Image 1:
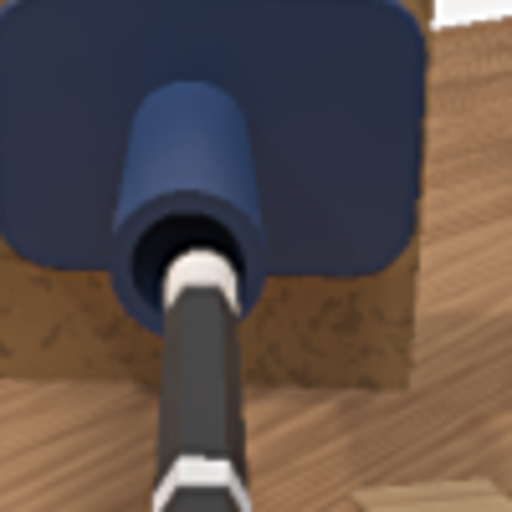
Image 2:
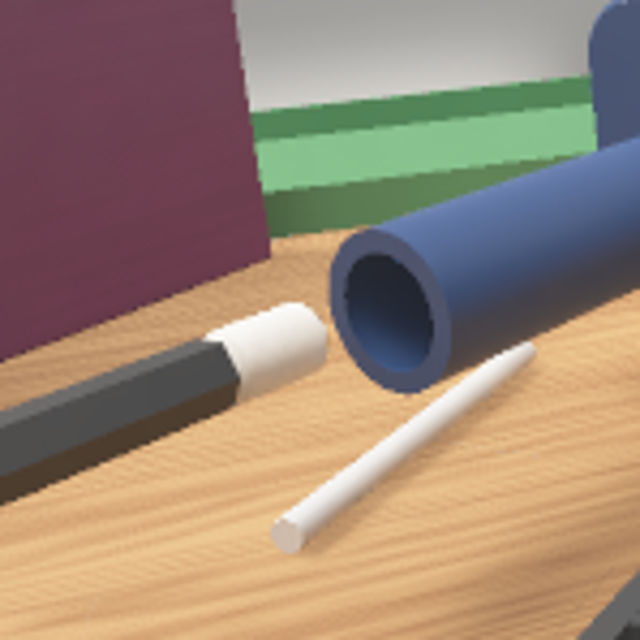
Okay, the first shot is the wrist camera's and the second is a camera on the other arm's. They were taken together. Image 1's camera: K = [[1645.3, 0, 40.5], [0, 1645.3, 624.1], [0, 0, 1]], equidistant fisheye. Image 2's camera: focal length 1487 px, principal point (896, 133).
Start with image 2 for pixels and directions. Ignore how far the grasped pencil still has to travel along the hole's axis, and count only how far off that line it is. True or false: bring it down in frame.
True

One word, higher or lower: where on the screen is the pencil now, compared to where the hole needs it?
higher

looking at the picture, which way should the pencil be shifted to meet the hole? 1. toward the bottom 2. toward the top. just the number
1

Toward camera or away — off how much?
1.8 mm toward the camera.

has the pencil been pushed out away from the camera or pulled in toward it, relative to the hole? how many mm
pulled in toward the camera, 1.8 mm
